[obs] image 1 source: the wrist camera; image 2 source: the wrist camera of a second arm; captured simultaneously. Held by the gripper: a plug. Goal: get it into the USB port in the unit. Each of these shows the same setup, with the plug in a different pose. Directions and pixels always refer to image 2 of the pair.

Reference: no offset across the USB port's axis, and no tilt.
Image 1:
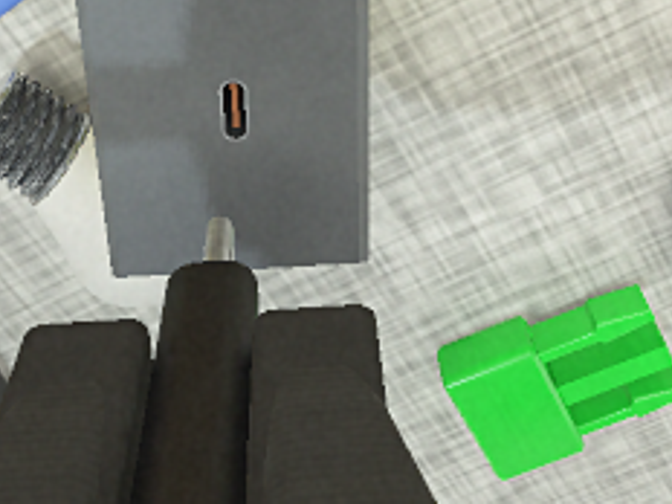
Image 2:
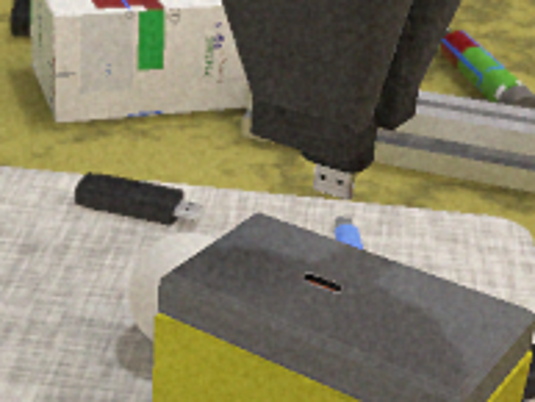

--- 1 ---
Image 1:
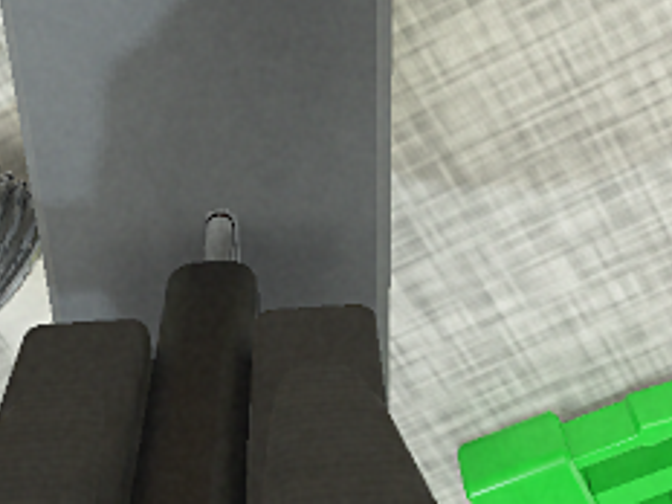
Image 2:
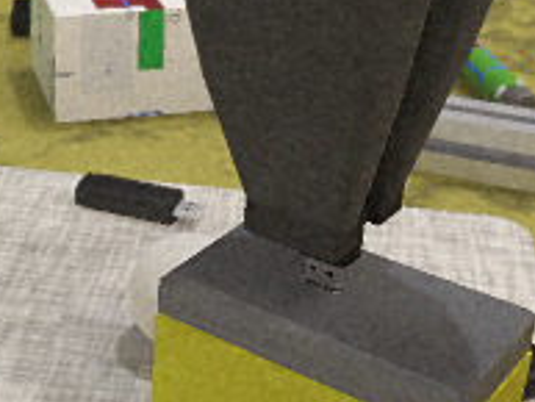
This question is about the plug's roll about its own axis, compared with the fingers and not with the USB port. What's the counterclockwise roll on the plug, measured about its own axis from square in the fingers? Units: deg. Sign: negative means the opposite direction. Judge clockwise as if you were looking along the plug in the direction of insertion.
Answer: 0
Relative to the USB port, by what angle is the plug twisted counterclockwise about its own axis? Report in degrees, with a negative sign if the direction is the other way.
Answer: 0
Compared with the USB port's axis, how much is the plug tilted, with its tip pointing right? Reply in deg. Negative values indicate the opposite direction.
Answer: 0
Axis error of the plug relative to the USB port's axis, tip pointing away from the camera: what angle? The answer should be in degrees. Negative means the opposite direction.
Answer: 0
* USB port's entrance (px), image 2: (322, 282)
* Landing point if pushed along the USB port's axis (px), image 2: (322, 282)
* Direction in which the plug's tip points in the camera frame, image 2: [-0.01, 0.86, 0.51]
